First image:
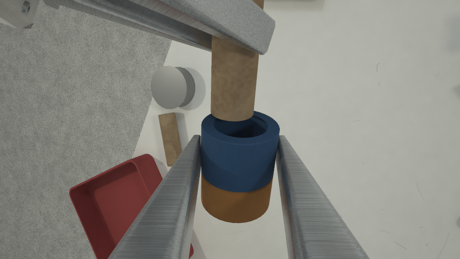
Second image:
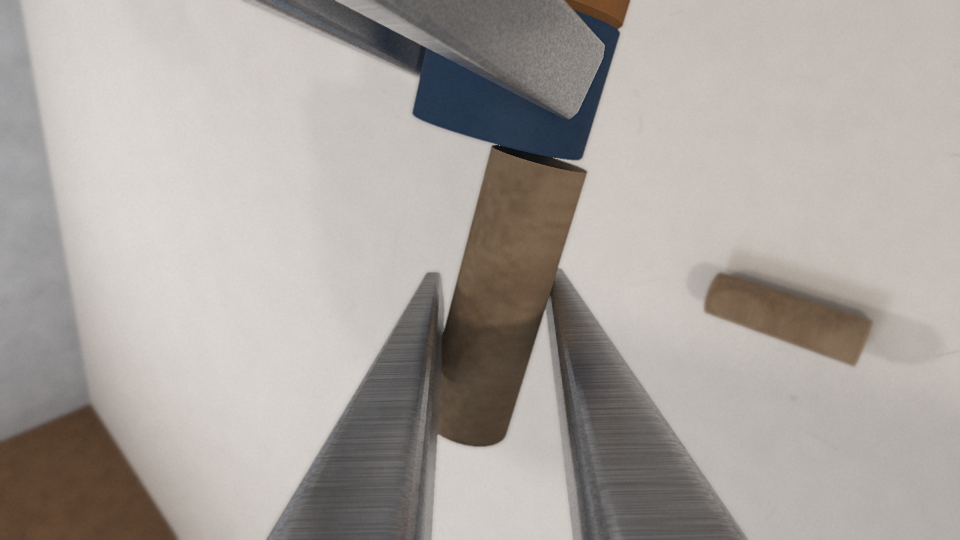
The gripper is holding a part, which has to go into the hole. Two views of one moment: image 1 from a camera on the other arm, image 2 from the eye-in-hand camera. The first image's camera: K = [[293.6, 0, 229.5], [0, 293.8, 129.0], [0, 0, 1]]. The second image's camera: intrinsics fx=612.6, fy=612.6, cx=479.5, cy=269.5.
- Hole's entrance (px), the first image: [240, 124]
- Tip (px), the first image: [232, 111]
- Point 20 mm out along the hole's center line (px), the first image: [243, 83]
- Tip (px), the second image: [539, 158]
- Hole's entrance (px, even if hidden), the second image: [497, 136]
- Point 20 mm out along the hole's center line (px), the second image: [473, 227]
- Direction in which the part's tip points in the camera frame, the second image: [0.25, -0.92, -0.29]
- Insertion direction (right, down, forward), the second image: [0.25, -0.92, -0.29]
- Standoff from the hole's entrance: 2.2 mm
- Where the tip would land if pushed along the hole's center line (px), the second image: [542, 148]
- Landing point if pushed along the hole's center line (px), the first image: [231, 115]
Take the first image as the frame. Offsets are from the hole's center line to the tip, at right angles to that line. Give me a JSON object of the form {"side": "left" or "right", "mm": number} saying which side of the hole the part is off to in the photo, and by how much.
{"side": "left", "mm": 4.4}
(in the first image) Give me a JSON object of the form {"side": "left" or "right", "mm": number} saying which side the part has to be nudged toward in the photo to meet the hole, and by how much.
{"side": "right", "mm": 4.4}
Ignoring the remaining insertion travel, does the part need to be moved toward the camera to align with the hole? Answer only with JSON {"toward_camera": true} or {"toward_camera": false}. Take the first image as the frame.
{"toward_camera": true}
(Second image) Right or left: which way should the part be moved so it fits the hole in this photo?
left
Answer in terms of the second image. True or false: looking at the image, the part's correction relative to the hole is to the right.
False
